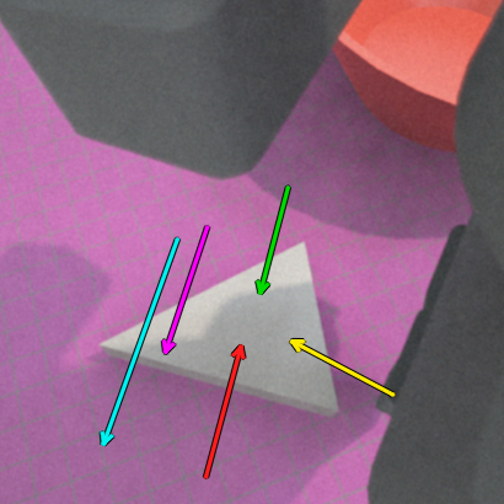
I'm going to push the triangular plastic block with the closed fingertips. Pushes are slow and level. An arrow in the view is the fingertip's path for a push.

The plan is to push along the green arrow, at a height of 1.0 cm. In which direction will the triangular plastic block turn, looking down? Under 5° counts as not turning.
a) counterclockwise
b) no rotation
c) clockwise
c
